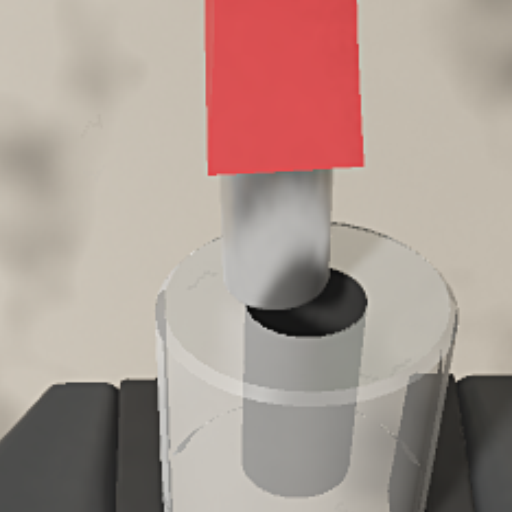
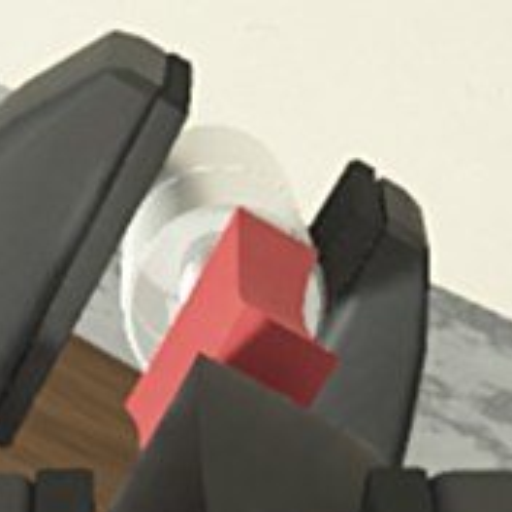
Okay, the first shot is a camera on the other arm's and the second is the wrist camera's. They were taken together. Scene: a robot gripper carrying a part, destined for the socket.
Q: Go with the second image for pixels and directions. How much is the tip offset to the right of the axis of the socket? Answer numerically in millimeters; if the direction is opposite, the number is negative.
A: -0.2

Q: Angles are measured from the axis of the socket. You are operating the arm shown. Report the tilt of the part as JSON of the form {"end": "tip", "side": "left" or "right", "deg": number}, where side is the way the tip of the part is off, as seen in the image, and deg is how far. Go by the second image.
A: {"end": "tip", "side": "right", "deg": 2}

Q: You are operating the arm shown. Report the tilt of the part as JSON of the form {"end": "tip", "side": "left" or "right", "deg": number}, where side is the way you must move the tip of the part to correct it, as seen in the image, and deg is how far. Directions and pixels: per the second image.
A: {"end": "tip", "side": "left", "deg": 2}

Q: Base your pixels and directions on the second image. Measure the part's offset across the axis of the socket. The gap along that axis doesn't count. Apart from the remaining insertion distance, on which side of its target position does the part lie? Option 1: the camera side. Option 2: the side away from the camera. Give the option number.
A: 1

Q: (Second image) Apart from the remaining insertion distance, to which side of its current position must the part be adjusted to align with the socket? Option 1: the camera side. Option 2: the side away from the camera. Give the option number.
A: 2
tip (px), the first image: (275, 278)
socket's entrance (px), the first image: (306, 299)
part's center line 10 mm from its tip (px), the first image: (277, 45)
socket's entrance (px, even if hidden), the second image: (224, 310)
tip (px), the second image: (217, 285)
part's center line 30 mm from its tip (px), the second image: (223, 469)
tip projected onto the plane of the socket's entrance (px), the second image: (217, 284)
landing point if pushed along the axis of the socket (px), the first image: (275, 283)
